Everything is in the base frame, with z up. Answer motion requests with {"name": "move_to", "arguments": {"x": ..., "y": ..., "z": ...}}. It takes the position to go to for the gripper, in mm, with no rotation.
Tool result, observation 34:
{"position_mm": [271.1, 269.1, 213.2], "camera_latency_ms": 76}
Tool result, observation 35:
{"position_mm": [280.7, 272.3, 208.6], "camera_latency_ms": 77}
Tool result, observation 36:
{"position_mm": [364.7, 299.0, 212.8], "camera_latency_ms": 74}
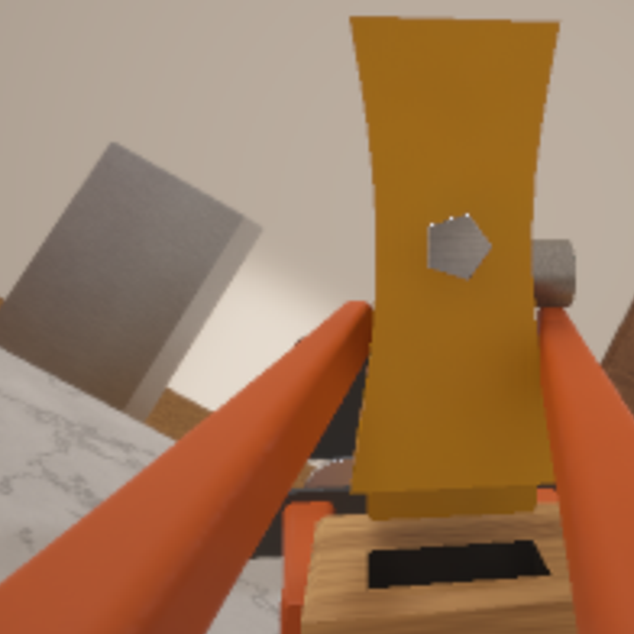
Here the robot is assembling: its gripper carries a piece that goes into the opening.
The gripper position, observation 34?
[271.1, 269.1, 213.2]
